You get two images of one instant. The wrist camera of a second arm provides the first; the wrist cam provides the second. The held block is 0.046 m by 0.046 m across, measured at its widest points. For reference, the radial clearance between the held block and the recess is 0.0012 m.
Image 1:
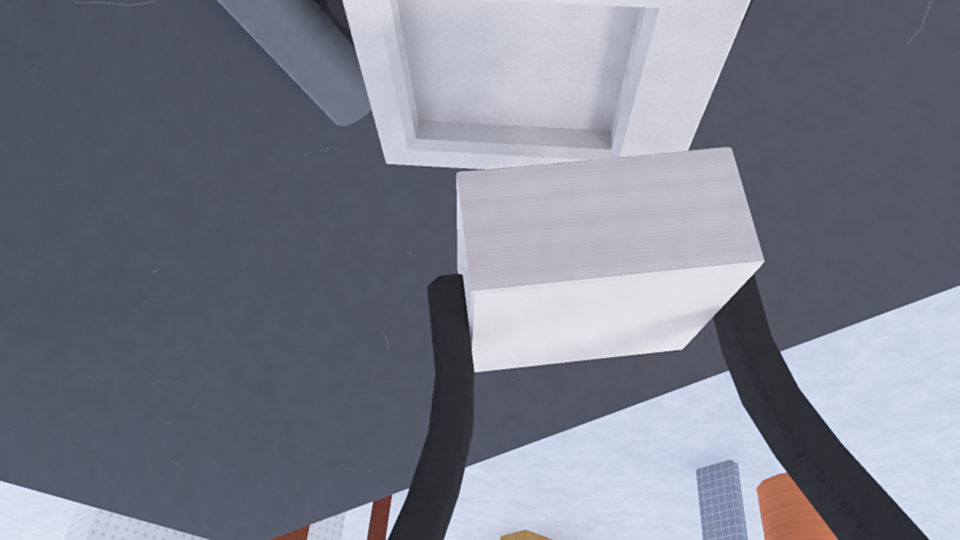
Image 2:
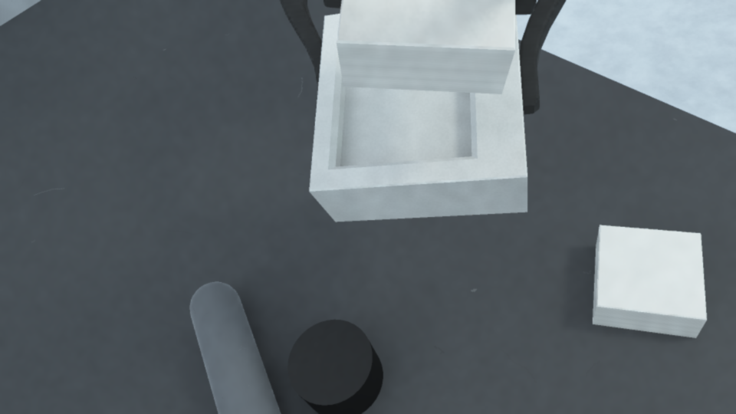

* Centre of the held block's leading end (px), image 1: (575, 220)
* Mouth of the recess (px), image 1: (513, 90)
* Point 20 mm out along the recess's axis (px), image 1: (507, 169)
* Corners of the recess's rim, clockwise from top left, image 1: (387, 3), (646, 15), (611, 156), (414, 145)
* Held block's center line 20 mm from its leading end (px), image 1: (593, 318)
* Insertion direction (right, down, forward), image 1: [0.08, -0.91, 0.40]
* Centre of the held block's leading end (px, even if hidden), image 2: (425, 26)
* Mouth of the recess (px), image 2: (401, 99)
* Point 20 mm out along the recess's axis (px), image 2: (389, 66)
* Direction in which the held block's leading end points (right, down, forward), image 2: [0.05, 0.36, 0.93]
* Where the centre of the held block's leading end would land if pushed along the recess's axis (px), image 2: (440, 86)
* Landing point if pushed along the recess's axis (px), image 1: (580, 82)
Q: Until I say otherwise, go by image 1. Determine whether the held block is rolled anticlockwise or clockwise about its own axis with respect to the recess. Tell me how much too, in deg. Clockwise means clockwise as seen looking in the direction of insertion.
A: Clockwise, 3°
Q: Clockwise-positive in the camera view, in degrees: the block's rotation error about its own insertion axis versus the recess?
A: 3°
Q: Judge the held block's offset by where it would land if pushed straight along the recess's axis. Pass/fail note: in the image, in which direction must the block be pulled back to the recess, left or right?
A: Left
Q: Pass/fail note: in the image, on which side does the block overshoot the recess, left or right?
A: Right
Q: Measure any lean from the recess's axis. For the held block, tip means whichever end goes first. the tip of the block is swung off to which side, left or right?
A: left
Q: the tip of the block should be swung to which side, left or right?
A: right
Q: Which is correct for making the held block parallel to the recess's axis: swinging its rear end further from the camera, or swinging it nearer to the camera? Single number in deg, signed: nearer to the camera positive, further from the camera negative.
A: +1
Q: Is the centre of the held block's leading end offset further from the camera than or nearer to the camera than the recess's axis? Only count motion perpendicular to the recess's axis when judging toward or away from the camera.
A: Nearer
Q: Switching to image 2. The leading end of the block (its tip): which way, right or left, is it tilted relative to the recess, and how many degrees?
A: Left, 11°
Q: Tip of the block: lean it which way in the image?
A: Right
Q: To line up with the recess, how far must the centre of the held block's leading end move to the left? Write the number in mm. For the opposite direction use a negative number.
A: +14.4
